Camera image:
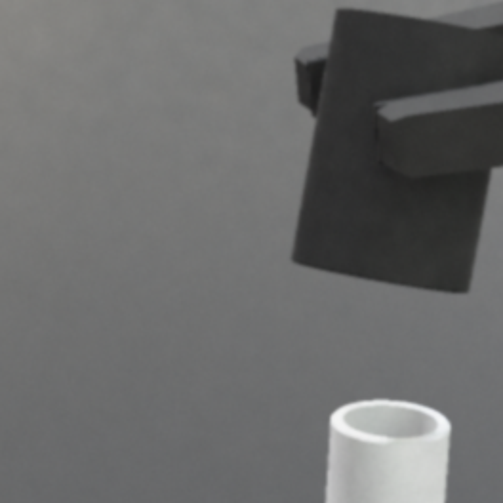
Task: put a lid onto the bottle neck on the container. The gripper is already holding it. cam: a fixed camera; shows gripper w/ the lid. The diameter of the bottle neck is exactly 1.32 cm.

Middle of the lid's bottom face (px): (379, 277)
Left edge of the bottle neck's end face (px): (331, 416)
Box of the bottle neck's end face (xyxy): [331, 400, 449, 442]
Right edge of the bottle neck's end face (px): (449, 425)
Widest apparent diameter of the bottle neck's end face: 119 px
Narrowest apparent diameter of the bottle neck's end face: 41 px
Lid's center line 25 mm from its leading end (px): (421, 47)
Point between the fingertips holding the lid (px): (342, 111)
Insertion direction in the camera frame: [-0.04, 0.96, 0.29]
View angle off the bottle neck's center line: 70°
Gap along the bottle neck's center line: 18.2 mm
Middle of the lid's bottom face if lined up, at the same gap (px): (401, 264)
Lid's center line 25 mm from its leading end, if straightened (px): (394, 49)
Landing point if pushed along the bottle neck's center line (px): (369, 436)
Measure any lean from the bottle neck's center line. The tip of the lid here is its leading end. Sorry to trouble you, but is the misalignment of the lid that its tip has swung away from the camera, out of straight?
No
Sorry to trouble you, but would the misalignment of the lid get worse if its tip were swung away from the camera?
No
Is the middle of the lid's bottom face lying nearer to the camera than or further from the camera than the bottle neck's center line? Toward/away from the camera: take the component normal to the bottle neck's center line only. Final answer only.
Nearer
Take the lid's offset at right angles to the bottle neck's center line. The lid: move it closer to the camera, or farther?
Farther
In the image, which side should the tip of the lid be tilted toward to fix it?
Right
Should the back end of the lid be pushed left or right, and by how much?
Left, 7°
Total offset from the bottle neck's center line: 5.7 mm
